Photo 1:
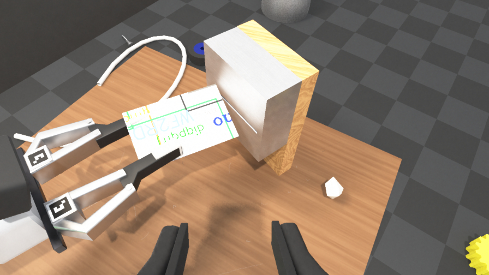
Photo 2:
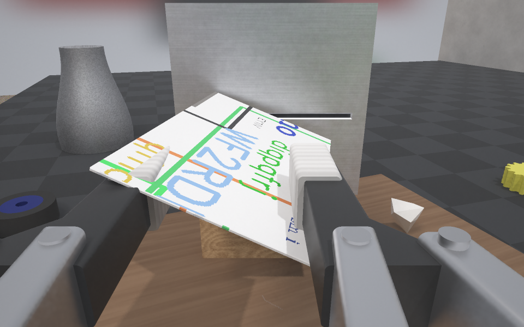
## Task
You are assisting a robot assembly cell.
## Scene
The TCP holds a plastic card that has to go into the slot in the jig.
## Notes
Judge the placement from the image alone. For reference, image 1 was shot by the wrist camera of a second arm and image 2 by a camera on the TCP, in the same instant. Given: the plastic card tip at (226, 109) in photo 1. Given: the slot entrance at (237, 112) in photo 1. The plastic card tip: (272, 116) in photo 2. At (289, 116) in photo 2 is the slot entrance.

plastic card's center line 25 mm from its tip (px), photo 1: (201, 118)
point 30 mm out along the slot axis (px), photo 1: (210, 128)
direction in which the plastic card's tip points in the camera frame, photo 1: [0.90, -0.33, 0.28]
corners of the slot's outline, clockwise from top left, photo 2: (229, 114), (349, 114), (349, 118), (230, 118)
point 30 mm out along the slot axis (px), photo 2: (294, 136)
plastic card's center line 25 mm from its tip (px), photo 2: (260, 133)
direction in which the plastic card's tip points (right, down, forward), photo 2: [0.20, -0.37, 0.91]
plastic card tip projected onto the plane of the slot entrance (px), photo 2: (272, 112)
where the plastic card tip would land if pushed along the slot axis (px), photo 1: (232, 106)
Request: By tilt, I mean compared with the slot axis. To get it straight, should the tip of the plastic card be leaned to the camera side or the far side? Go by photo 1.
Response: Lean it 7° to the far side.
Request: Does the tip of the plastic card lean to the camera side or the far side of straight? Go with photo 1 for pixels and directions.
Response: It leans to the camera side, by 7°.
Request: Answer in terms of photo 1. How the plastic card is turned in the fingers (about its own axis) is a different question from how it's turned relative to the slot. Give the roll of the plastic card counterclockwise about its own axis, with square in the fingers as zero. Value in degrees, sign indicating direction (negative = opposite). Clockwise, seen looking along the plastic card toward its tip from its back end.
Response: -20
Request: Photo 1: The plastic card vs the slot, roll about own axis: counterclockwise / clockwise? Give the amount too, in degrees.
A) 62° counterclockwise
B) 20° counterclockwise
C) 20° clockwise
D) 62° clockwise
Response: C
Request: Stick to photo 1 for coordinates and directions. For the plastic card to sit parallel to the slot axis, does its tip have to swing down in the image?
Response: no
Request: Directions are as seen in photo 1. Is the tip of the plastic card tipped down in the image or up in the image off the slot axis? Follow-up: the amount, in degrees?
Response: 9° down
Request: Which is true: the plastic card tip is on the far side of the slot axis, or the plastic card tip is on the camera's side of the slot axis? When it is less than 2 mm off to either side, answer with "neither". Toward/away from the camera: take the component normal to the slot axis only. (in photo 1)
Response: far side
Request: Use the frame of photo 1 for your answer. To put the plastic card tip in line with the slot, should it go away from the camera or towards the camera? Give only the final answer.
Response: towards
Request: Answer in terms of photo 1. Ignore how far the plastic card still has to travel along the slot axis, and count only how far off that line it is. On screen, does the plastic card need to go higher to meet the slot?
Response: No
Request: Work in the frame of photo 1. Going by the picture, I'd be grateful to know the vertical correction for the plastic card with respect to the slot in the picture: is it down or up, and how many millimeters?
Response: Down, 7.3 mm
